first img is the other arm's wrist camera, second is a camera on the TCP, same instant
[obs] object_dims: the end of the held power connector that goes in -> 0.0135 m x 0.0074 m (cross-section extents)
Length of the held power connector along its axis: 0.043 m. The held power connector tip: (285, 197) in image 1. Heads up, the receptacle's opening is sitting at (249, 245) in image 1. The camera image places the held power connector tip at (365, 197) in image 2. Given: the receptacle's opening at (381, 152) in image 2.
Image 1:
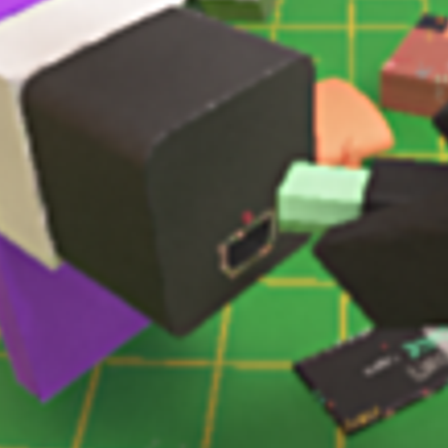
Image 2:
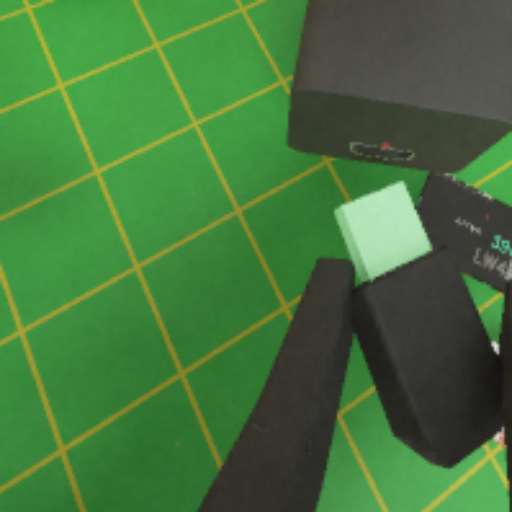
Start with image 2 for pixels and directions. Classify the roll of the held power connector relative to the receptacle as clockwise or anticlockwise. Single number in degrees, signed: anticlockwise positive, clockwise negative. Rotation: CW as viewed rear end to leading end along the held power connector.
-14
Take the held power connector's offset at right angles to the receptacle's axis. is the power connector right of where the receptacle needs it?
no
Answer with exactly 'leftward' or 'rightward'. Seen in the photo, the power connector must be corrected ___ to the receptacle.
rightward
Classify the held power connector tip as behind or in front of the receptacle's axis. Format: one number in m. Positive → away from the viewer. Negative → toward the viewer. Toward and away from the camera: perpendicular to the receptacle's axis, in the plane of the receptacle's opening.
-0.0216
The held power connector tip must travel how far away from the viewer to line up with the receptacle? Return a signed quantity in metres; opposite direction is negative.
0.0216
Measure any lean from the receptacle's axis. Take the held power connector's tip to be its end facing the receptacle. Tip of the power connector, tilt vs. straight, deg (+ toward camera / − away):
6°
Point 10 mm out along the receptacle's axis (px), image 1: (287, 266)
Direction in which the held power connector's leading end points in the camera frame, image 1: [-0.98, -0.12, 0.13]
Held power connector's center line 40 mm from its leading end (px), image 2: (457, 423)
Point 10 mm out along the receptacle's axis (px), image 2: (376, 195)
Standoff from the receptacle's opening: 0.0148 m
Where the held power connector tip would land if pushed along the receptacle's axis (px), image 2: (374, 122)
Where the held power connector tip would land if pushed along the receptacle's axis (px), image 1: (223, 166)
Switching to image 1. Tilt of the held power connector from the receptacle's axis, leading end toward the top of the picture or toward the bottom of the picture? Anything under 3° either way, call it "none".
Down
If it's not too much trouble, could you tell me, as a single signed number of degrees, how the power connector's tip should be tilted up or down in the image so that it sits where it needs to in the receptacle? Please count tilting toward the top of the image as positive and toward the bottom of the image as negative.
+21°
